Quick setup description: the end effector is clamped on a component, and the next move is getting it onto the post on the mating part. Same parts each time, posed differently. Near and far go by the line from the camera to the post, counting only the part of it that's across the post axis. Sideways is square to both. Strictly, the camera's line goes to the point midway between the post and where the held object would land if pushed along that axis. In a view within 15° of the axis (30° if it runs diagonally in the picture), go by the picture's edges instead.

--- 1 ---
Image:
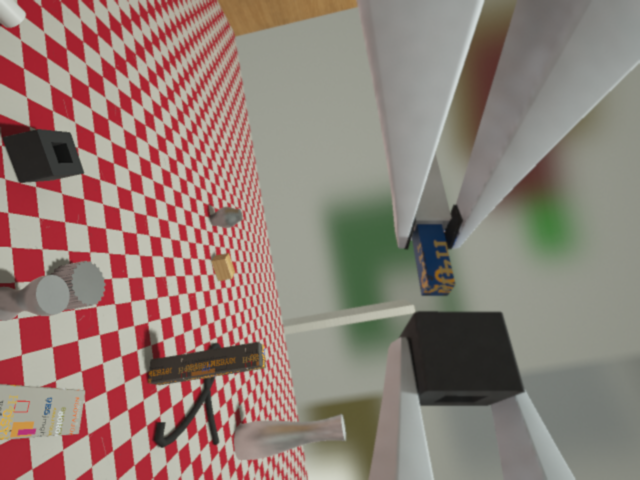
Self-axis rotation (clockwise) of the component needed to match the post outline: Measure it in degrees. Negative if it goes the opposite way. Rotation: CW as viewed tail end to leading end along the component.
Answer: 0

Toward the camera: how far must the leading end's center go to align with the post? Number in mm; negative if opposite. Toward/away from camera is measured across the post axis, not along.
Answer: 1.5

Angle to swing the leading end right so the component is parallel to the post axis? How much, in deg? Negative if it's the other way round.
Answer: 0
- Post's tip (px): (438, 290)
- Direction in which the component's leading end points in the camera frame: [0.00, -0.84, 0.54]

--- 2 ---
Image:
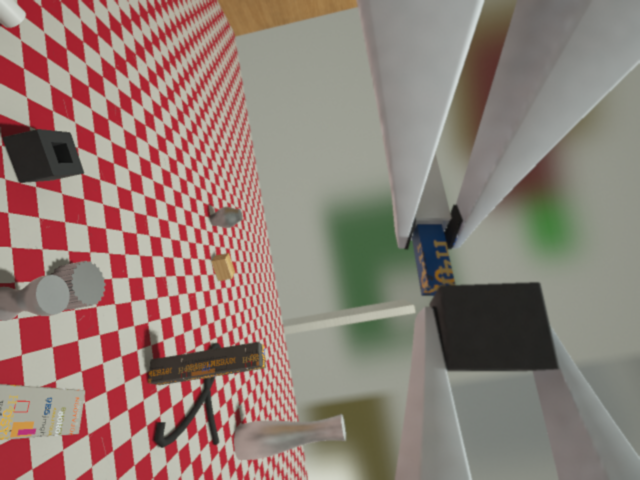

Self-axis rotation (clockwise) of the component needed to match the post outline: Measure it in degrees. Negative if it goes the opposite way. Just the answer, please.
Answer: 10

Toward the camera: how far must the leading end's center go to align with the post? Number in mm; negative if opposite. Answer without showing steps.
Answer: -6.1

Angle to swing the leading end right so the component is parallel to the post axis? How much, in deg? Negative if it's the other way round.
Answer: -4
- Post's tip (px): (438, 290)
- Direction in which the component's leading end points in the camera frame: [0.00, -0.93, 0.36]
